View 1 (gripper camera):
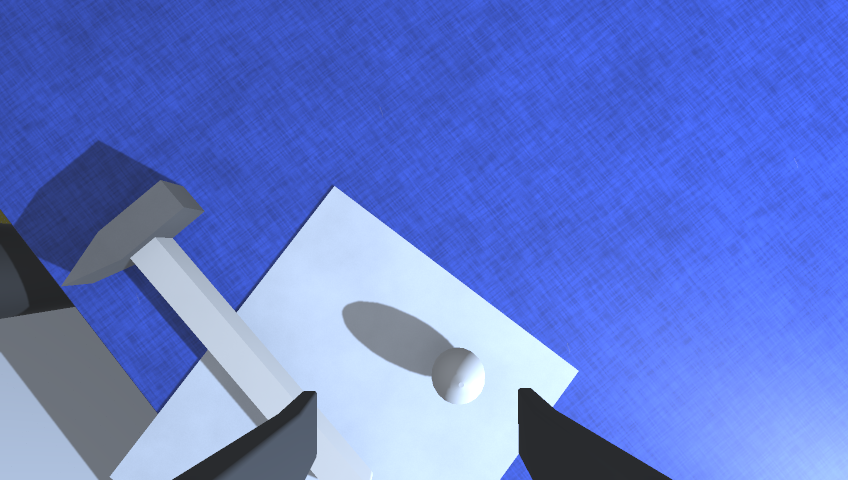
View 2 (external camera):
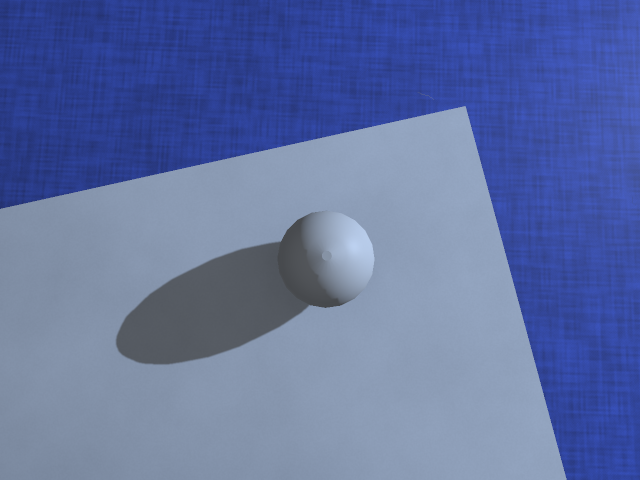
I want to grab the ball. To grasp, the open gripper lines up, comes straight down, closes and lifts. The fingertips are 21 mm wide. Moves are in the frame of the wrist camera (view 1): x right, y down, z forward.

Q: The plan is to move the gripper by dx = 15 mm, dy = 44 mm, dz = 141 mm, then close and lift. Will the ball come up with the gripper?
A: Yes

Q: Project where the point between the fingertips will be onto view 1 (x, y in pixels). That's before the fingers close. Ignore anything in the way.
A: (443, 386)

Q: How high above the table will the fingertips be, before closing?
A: 23 mm

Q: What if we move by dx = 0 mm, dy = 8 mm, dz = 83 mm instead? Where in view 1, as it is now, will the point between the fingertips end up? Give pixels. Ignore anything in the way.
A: (420, 362)

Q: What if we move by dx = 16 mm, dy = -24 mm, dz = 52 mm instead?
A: (455, 314)

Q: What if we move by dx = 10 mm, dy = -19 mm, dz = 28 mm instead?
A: (443, 339)

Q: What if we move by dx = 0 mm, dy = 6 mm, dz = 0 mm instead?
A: (418, 442)

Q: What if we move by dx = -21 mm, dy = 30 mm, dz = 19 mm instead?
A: (362, 478)

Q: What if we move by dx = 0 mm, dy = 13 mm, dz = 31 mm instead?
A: (419, 416)
